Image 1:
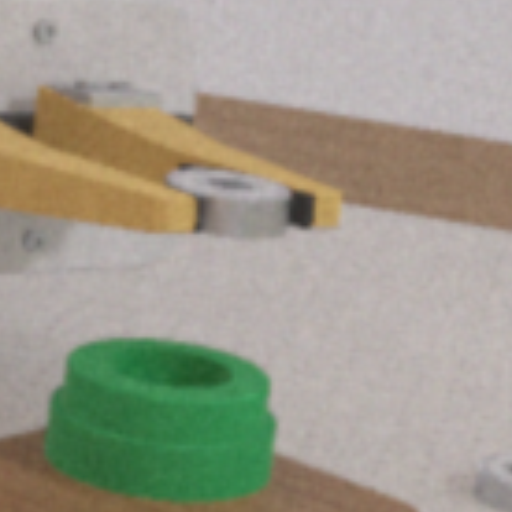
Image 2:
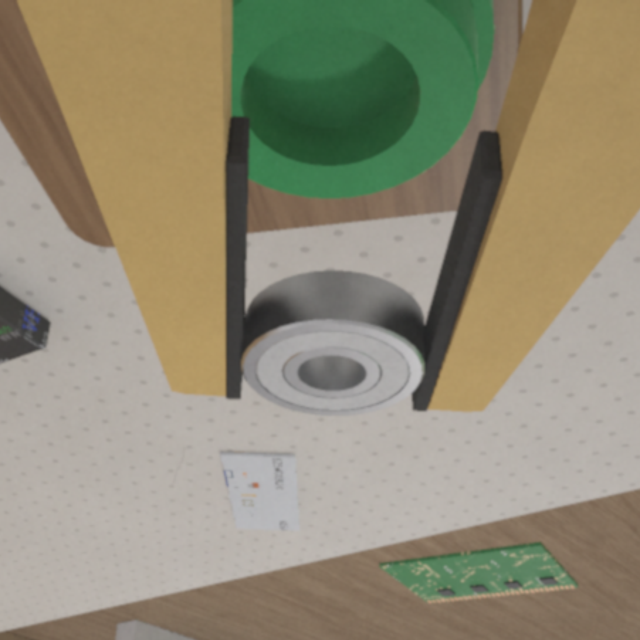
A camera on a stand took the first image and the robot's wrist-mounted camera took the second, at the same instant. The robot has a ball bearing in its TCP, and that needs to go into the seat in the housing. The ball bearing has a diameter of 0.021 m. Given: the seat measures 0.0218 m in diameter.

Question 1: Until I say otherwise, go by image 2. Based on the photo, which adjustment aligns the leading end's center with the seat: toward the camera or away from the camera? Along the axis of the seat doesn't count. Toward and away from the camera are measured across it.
toward
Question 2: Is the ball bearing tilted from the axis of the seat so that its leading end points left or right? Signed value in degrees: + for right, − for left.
0
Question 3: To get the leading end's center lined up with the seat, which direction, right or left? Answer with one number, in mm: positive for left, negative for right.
1.7
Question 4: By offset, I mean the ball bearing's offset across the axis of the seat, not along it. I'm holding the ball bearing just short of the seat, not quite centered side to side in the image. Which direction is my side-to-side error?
Rightward.
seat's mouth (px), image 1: [169, 367]
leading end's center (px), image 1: [224, 223]
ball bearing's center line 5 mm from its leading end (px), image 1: [227, 193]
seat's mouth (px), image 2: [329, 102]
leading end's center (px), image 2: [333, 325]
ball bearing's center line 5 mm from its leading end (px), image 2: [332, 361]
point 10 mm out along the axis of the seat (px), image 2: [326, 166]
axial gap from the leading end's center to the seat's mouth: 27.3 mm
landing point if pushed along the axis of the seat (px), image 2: [341, 145]
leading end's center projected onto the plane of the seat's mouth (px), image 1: [203, 379]
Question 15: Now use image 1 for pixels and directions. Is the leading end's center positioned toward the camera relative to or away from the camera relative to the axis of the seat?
toward
